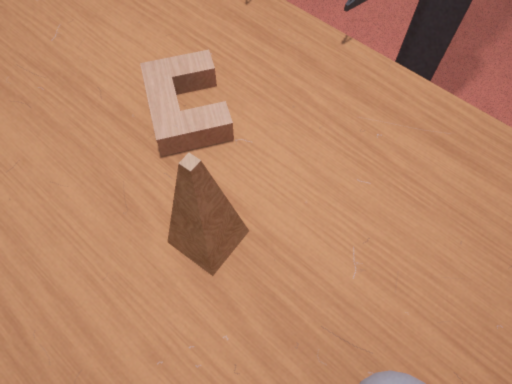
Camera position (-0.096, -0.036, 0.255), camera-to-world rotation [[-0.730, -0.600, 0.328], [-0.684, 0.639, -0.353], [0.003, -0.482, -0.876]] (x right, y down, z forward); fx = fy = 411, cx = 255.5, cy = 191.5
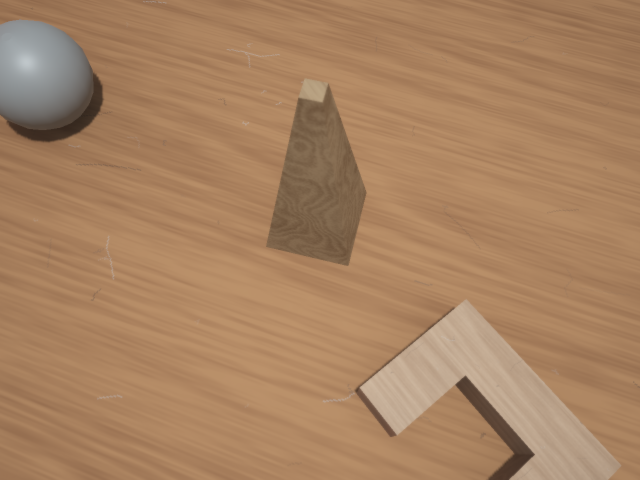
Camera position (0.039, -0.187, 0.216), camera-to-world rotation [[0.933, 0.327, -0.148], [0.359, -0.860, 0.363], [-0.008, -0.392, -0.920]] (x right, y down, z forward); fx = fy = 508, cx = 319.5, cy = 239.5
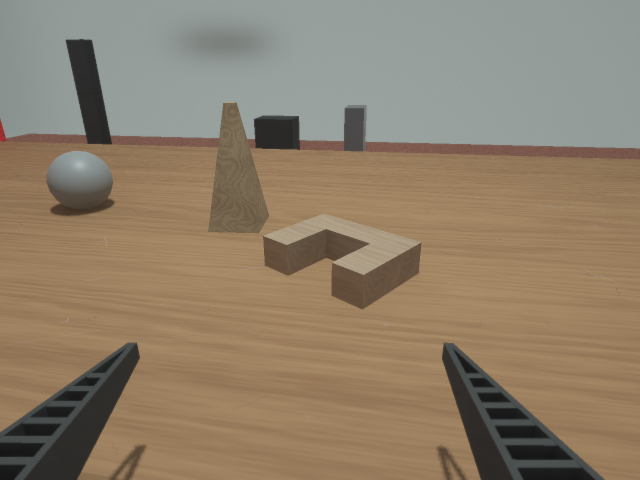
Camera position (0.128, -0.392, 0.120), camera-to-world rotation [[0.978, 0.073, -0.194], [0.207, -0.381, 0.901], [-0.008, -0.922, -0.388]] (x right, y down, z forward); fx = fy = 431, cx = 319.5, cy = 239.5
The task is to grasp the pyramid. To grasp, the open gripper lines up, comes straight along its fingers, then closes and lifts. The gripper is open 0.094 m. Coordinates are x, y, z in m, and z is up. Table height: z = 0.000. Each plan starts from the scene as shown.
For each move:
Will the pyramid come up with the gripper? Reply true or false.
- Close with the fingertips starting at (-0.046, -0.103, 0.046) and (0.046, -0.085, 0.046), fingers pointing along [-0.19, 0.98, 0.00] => true
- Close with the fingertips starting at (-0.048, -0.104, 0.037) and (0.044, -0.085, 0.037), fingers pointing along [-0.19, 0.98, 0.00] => true
